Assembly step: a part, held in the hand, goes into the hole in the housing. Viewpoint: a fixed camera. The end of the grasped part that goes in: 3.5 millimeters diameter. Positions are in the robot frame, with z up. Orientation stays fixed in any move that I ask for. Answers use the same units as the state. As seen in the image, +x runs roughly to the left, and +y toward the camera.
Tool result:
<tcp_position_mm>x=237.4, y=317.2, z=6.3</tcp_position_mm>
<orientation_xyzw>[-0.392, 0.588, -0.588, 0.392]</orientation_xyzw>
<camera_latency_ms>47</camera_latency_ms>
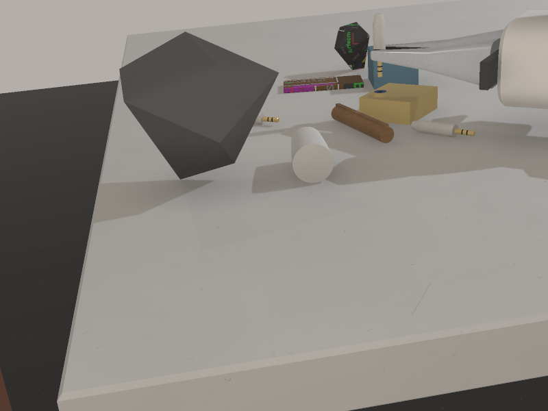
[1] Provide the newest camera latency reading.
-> 47 ms
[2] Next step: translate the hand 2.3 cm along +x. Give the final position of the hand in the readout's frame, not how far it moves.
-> x=260.4, y=317.2, z=6.3
